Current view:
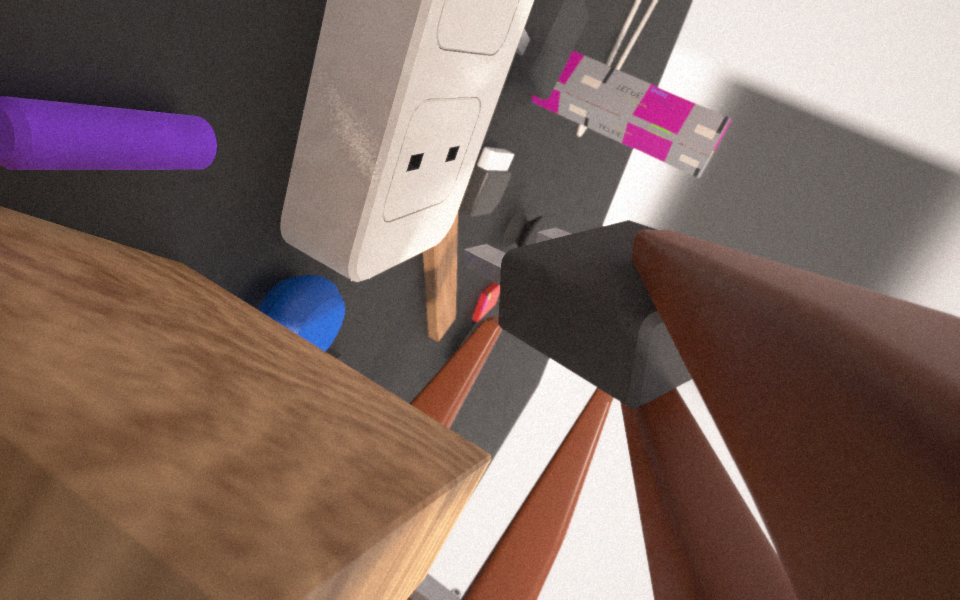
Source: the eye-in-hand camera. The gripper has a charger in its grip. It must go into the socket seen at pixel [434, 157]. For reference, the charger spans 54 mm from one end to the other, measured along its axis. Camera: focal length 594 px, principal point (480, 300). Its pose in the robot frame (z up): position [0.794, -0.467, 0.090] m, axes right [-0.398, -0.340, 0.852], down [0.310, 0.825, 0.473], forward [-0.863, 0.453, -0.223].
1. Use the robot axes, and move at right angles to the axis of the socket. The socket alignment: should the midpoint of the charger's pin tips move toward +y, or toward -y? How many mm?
-y, 4.8 mm
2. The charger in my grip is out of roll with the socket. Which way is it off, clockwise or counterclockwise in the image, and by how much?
Counterclockwise, by 9°.
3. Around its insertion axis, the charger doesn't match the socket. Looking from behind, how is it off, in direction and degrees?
Counter-clockwise by 9°
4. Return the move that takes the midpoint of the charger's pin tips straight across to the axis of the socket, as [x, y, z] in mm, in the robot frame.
[-19.5, -4.8, 0.0]
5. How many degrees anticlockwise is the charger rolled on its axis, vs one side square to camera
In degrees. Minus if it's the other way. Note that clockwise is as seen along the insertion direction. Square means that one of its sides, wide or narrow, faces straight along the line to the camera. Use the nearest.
29
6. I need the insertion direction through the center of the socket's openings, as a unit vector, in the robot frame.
[0.00, 0.00, -1.00]
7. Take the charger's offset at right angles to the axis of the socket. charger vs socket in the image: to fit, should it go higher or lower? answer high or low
high
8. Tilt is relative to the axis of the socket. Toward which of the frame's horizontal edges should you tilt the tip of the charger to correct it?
Toward the top edge
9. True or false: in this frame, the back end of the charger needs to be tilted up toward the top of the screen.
False
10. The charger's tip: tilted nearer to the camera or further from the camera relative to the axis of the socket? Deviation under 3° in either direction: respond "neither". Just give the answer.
Further
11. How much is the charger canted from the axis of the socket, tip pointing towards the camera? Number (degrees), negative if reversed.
-32
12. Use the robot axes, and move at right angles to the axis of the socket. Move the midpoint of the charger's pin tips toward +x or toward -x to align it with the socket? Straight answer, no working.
-x
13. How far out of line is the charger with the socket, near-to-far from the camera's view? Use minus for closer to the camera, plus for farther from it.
-16.9 mm
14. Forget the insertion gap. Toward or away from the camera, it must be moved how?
Away from the camera
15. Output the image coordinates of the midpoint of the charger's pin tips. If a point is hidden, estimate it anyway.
(510, 245)
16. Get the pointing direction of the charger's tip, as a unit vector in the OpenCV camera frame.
[-0.61, -0.36, 0.71]
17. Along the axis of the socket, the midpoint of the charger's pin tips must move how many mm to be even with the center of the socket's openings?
34.2 mm
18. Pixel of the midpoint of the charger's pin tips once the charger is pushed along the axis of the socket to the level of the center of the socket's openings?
(393, 183)
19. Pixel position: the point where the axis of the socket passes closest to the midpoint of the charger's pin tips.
(543, 212)
